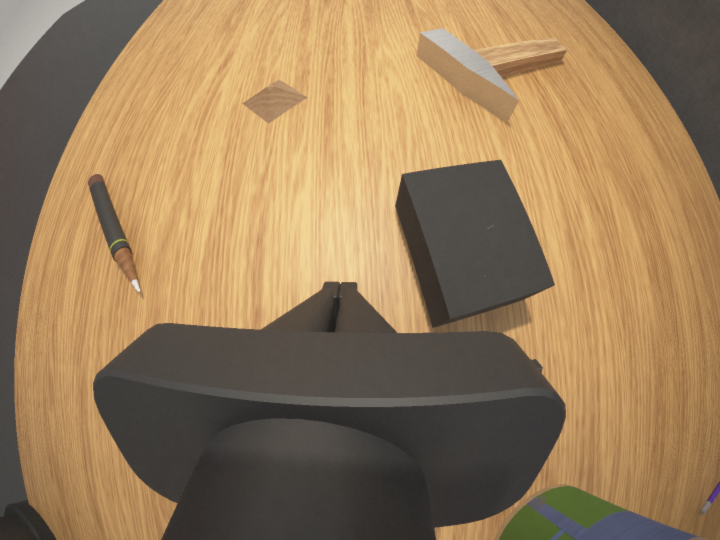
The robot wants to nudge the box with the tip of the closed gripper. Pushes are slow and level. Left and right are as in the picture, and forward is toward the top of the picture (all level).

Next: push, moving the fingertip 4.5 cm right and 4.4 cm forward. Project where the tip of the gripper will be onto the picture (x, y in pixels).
(419, 223)

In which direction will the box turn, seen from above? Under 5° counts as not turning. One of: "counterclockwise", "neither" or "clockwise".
clockwise

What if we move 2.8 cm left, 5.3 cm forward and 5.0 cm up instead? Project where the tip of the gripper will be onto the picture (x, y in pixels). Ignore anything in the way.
(277, 159)
